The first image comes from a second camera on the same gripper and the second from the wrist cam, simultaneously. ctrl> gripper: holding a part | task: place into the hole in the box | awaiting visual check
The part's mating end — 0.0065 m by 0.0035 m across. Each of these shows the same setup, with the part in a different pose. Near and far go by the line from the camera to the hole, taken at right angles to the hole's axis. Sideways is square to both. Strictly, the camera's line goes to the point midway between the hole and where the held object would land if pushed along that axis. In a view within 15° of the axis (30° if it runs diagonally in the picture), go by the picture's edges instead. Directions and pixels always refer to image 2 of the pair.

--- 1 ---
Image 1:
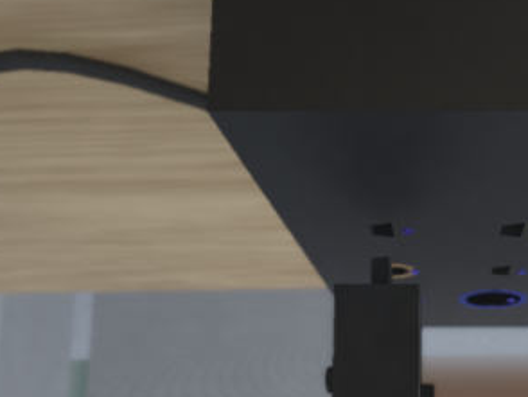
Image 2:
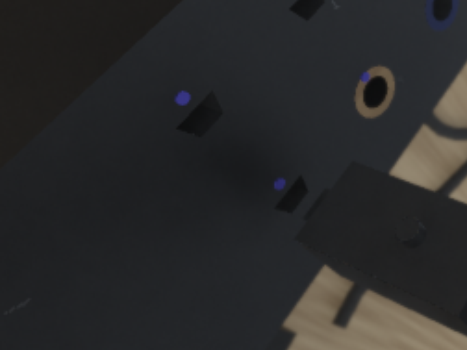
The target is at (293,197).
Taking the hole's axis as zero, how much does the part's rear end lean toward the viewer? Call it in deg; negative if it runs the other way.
0.0
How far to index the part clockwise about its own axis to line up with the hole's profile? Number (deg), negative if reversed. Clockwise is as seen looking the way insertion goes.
0.0
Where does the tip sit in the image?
(318,207)
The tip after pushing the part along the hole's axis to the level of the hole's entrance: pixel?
(293,197)

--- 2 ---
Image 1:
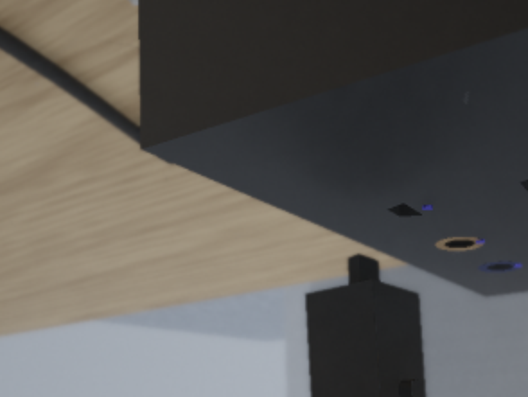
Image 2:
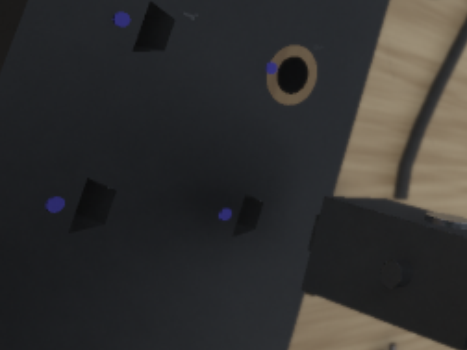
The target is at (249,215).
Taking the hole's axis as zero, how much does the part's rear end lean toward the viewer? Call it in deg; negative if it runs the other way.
2.0
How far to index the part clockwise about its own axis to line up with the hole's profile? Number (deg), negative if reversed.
3.3
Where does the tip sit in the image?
(319,231)
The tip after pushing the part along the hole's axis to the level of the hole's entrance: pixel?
(288,222)
